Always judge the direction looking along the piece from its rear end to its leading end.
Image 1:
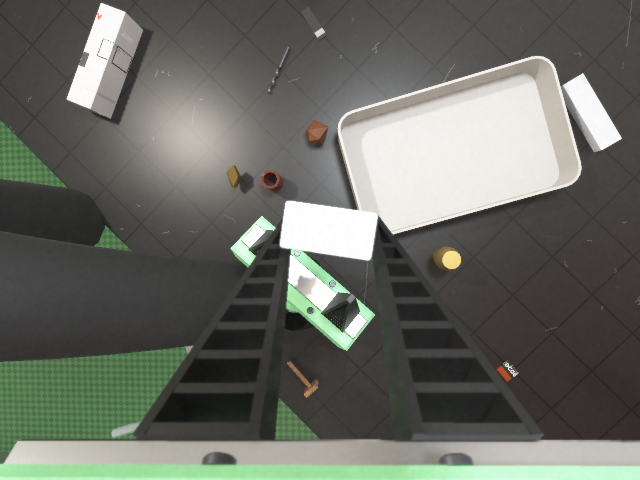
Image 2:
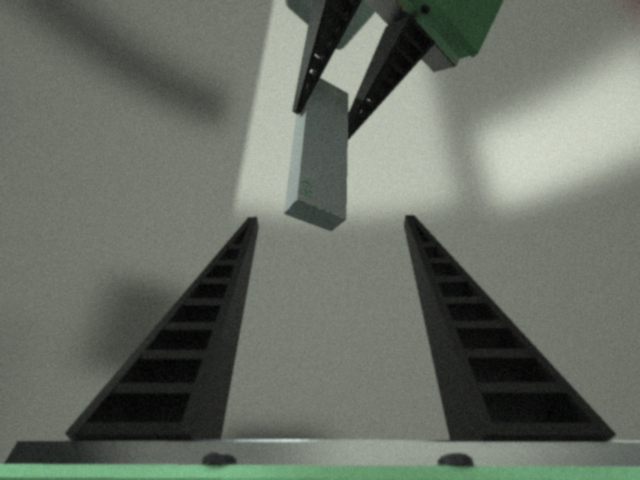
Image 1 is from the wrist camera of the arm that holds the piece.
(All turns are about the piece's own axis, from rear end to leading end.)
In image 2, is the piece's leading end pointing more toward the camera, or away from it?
Toward
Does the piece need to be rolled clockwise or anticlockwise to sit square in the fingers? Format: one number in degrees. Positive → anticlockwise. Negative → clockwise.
+9
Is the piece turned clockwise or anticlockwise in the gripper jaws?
Clockwise
